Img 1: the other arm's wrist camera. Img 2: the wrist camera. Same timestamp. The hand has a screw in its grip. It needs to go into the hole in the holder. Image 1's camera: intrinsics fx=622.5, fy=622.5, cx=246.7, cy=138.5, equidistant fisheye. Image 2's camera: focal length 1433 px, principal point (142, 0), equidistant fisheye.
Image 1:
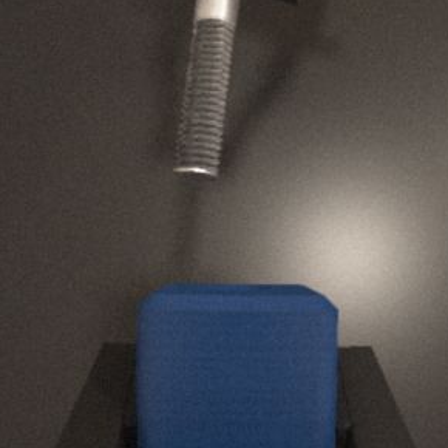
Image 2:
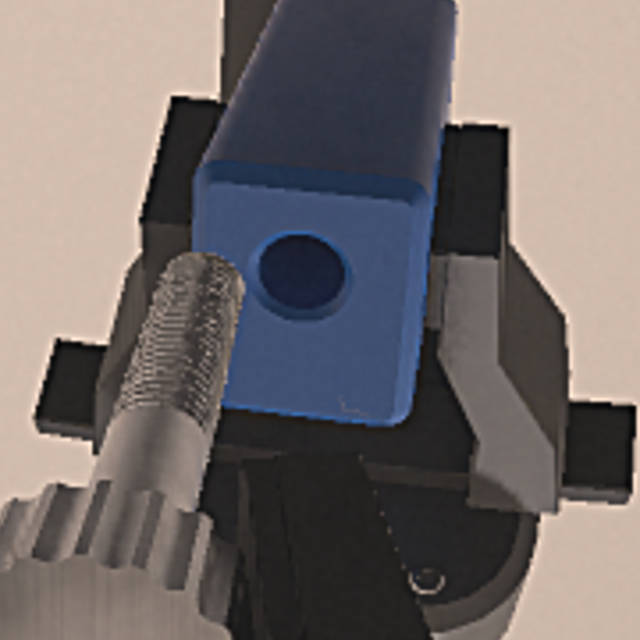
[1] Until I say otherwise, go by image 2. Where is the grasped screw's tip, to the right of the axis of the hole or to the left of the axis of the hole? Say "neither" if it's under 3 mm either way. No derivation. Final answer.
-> left
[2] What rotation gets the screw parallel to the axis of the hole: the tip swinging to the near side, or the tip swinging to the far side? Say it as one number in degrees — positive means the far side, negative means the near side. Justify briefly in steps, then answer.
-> Tip at (202, 288)
30 mm back along its center line: (150, 467)
If it were straight, that would be at (115, 493)
The difference has a component of 34.2 px to the near side
At about 9.96 px/mm, that's 34.2 / 9.96 = 3.4 mm
Its back end leans asin(3.4 / 30) = 7° that way, so its tip points to the far side
Final answer: -7
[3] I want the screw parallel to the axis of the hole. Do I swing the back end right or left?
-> left
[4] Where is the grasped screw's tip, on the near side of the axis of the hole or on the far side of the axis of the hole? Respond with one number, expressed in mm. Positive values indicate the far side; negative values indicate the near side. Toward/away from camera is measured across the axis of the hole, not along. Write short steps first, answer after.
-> Image 2: tip at (202, 288), hole at (299, 277)
Image 1: tip at (195, 176), hole at (234, 287)
Let g be the gap along the axis, d the offset away from image 2's camera, and s the offset to the right in image 2
s ≈ -8.6 mm
In image 2 it looks 3.5 mm out along the axis: 0.53 g + 0.85 d + 0.05 s = 3.5
In image 1 it looks 18.0 mm out along the axis: 1.0 g - 0.05 d - 0.01 s = 18.0
Solving: g = 17.6 mm, d = -6.3 mm
Final answer: -6.3
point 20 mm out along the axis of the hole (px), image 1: (236, 154)
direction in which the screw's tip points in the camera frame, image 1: [-0.10, 0.96, -0.27]
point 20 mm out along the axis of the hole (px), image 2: (266, 386)
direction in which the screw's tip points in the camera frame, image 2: [0.16, -0.25, 0.95]
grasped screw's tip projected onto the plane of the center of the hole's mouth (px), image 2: (238, 200)
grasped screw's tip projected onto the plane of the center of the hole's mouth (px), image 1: (193, 283)
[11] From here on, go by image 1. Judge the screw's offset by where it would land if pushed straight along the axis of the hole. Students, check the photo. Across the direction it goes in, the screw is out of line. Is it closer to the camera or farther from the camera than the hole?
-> Farther
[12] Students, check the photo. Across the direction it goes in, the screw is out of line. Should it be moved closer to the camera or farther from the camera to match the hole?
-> Closer
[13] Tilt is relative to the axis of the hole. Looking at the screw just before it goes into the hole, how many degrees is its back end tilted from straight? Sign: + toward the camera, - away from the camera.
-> -5°
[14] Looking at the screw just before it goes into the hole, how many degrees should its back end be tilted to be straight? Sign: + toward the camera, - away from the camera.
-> +5°
